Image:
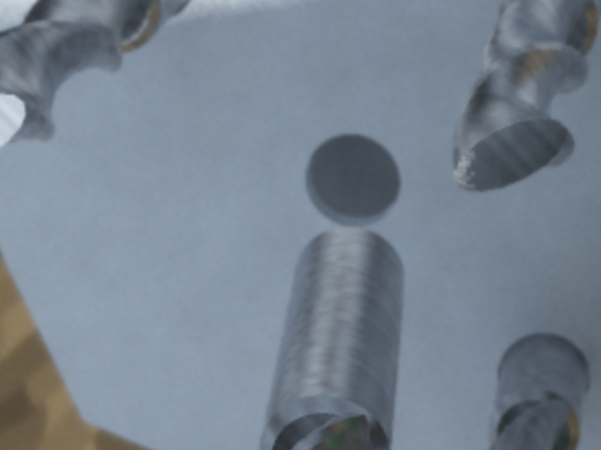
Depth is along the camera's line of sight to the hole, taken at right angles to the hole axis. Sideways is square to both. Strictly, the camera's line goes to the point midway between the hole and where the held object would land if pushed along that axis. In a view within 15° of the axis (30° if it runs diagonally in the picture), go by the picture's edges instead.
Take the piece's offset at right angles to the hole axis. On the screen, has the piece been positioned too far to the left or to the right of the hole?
It has been positioned too far to the right.

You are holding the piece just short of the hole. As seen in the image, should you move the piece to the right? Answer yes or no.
No

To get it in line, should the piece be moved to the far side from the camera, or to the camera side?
To the far side from the camera, 6.1 mm.

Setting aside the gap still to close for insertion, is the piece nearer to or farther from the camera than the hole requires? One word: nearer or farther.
nearer

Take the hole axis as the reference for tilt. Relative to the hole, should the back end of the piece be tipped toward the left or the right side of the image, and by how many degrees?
Toward the left side, 6 degrees
